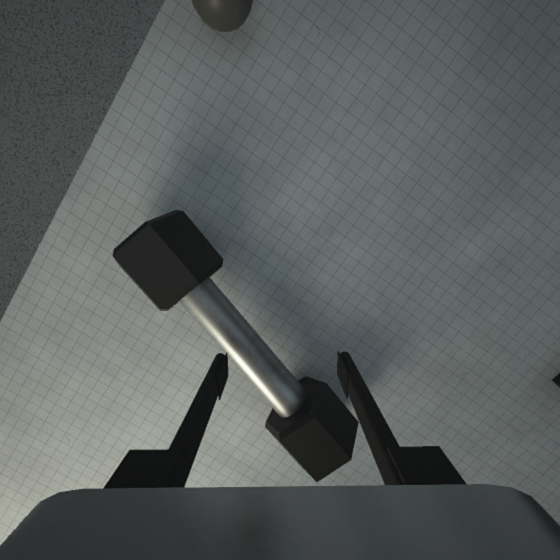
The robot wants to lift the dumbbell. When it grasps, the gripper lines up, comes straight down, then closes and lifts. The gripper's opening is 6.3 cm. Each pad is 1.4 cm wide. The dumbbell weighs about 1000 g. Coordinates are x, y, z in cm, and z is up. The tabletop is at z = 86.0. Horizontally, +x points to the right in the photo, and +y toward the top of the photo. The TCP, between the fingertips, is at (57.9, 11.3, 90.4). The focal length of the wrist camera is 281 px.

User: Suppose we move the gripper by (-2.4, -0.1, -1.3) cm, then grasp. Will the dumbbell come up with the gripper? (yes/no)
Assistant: no

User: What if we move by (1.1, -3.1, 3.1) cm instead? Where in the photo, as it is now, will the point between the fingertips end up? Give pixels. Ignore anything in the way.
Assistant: (304, 452)
